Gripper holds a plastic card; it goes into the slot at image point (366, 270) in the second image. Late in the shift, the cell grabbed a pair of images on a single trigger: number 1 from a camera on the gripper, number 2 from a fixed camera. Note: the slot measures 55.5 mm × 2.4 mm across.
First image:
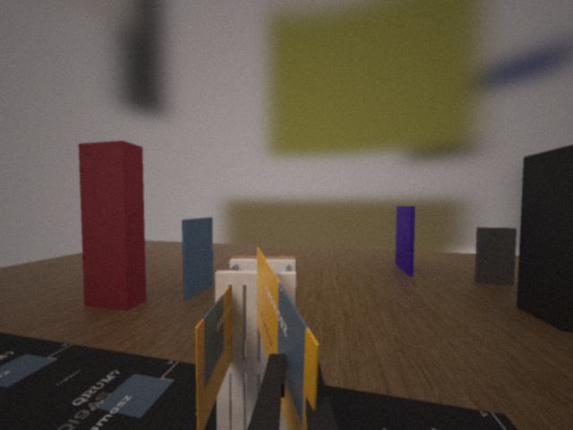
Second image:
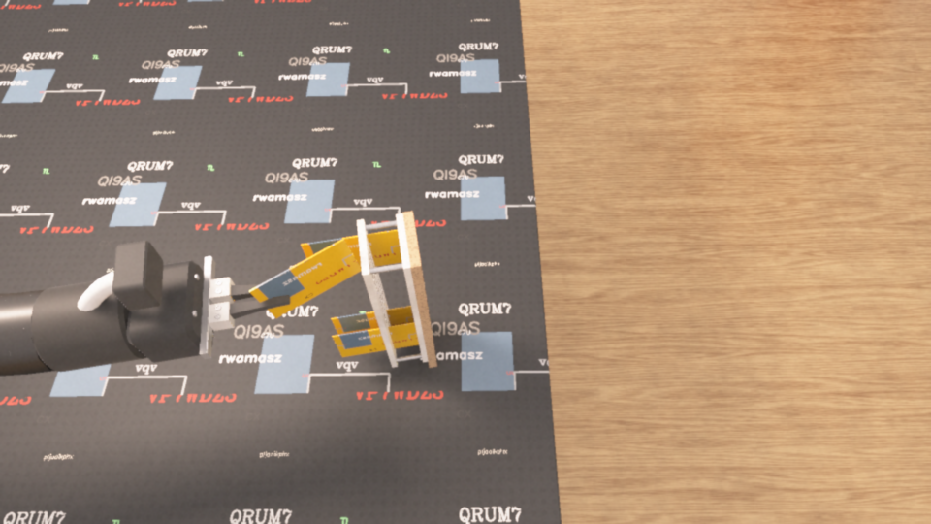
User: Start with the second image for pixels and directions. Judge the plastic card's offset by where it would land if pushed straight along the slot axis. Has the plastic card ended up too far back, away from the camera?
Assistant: No
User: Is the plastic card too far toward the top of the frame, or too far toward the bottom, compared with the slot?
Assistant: Too far toward the top
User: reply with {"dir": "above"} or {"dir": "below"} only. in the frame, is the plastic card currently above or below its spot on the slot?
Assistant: {"dir": "above"}
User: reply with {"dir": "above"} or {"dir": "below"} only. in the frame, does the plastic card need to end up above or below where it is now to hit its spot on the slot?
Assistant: {"dir": "below"}
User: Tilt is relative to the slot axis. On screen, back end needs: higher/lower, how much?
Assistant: Higher, 20.8°
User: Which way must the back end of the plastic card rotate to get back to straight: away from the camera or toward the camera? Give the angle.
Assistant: Away from the camera, 5.1°
